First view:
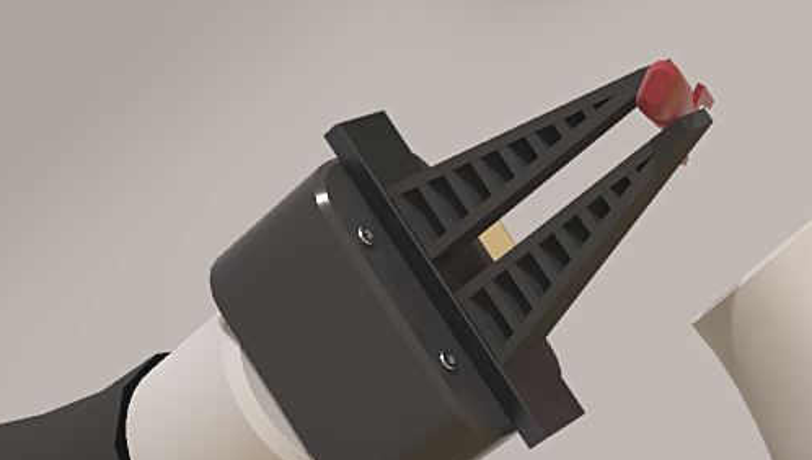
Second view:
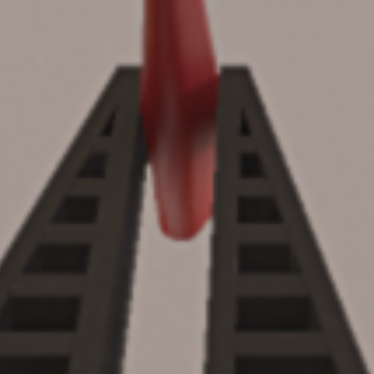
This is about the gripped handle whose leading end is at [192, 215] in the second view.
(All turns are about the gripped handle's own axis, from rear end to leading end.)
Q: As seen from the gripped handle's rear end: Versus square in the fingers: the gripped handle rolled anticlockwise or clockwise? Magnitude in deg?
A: clockwise, 31°

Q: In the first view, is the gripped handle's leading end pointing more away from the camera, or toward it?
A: toward
